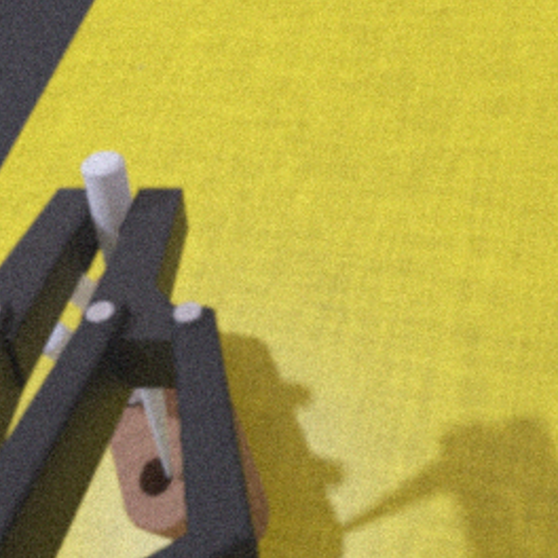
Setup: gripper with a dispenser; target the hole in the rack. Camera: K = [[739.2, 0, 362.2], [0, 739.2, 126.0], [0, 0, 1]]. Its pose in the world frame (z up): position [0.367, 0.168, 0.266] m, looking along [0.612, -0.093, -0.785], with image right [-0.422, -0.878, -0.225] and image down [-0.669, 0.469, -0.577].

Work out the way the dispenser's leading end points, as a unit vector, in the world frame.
[-0.28, 0.36, -0.89]
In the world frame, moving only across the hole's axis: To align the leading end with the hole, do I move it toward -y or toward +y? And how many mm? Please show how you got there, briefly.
Move toward the bottom of the picture ≈ 1.9 mm, along [-0.66, 0.75, 0.00]
Move away from the viewer ≈ 5.3 mm, along [0.75, 0.66, 0.00]
y: 1.9 × 0.75 + 5.3 × 0.66 = 4.9 mm
Answer: 4.9 mm +y
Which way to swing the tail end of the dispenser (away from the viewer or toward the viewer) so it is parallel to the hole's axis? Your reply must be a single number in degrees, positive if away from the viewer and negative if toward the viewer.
1
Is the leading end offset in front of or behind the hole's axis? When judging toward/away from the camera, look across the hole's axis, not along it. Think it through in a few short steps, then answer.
Leading end at (169, 474), hole at (156, 476)
Gap along the axis ≈ 3.2 mm
Pushed straight in, it lands at (174, 476)
Its miss has a component of 16.5 px toward the viewer
Scale that way ≈ 3.11 px/mm
Offset = 16.5 / 3.11 = 5.3 mm
Answer: In front
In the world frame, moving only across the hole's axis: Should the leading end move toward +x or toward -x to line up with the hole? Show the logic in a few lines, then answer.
Move toward the bottom of the picture ≈ 1.9 mm, along [-0.66, 0.75, 0.00]
Move away from the viewer ≈ 5.3 mm, along [0.75, 0.66, 0.00]
x: 1.9 × -0.66 + 5.3 × 0.75 = 2.7 mm
Answer: +x
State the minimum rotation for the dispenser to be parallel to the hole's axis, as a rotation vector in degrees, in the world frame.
[-21, -17, 0]
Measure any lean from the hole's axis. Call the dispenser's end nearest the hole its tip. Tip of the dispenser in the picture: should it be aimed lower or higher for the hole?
higher
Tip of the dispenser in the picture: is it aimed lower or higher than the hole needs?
lower
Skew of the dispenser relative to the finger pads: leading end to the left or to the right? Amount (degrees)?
0°
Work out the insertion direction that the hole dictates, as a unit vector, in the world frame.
[0.00, 0.00, -1.00]
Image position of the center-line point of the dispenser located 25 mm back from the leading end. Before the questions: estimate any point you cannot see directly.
(156, 412)
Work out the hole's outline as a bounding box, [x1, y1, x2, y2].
[138, 456, 173, 496]
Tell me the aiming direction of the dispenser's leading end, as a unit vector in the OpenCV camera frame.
[0.01, 0.87, 0.49]
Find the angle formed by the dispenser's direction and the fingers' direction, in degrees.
90
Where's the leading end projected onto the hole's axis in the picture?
(151, 474)
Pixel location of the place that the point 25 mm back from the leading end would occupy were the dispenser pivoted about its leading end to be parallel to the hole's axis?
(126, 453)
